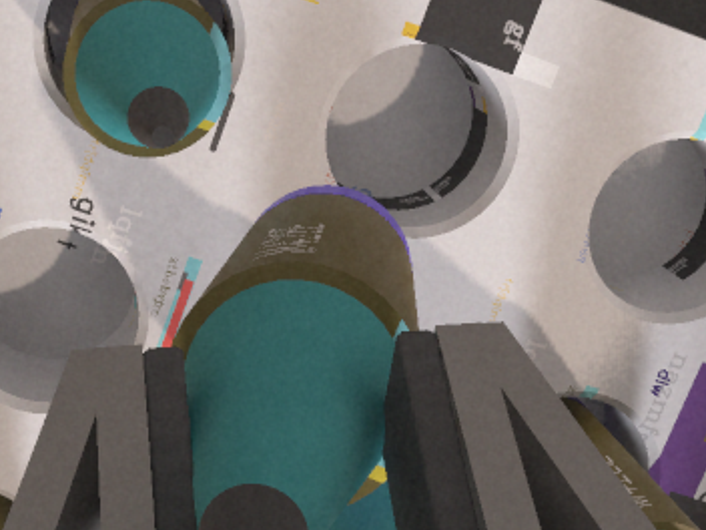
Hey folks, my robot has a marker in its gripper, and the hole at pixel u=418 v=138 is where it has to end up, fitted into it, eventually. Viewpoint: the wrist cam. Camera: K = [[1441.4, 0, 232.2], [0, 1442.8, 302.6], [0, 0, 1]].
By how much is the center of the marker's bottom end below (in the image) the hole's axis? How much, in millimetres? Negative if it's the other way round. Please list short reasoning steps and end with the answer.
Leading end at [326, 269], hole at [418, 138]
Gap along the axis ≈ 43.6 mm
Pushed straight in, it lands at [279, 188]
Its miss has a component of 47.6 px toward the bottom of the picture
Scale that way ≈ 7.18 px/mm
Offset = 47.6 / 7.18 = 6.6 mm
Final answer: 6.6
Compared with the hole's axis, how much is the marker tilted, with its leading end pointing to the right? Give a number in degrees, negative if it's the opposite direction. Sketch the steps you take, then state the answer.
Leading end at [326, 269]
50 mm back along its center line: [298, 372]
If it were straight, that would be at [424, 437]
The difference has a component of 125.1 px to the left
At about 13.13 px/mm, that's 125.1 / 13.13 = 9.5 mm
Its rear end leans asin(9.5 / 50) = 11° that way, so its leading end points to the right
Final answer: 11
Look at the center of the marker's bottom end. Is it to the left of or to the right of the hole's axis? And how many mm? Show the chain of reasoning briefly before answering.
Leading end at [326, 269], hole at [418, 138]
Gap along the axis ≈ 43.6 mm
Pushed straight in, it lands at [279, 188]
Its miss has a component of 138.8 px to the left
Scale that way ≈ 7.18 px/mm
Offset = 138.8 / 7.18 = 19.3 mm
Final answer: left, 19.3 mm
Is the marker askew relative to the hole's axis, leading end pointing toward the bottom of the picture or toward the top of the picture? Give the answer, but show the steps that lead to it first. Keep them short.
Leading end at [326, 269]
50 mm back along its center line: [298, 372]
If it were straight, that would be at [424, 437]
The difference has a component of 63.8 px toward the top of the picture
At about 12.5 px/mm, that's 63.8 / 12.5 = 5.1 mm
Its rear end leans asin(5.1 / 50) = 6° that way, so its leading end points toward the bottom of the picture
Final answer: down
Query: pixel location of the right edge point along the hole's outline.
[509, 137]
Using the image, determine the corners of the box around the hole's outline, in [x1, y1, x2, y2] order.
[327, 45, 510, 228]
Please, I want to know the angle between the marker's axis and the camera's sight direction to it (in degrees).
9 deg
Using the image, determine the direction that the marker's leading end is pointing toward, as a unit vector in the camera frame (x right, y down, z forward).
[0.11, -0.18, 0.98]
